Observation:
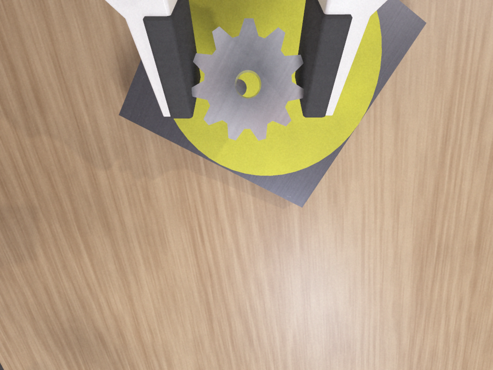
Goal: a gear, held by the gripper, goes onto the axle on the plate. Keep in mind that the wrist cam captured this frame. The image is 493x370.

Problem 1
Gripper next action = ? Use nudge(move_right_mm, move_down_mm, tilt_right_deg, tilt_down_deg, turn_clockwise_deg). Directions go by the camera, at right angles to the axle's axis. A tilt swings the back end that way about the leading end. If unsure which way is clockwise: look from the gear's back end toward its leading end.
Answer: nudge(-2.8, 1.1, 6, 0, 0)
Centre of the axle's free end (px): (238,87)
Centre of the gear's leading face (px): (247,84)
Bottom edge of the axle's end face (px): (238,96)
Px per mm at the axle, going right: 2.4
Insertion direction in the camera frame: [-0.09, -0.35, 0.93]
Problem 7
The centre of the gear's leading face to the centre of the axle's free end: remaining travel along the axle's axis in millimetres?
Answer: Can't tell exactly when looking along the axis: probably 1 to 14 mm. A look from the side would help.
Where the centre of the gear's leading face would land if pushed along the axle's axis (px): (245,85)
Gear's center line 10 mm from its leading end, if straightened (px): (250,84)
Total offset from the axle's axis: 3.0 mm
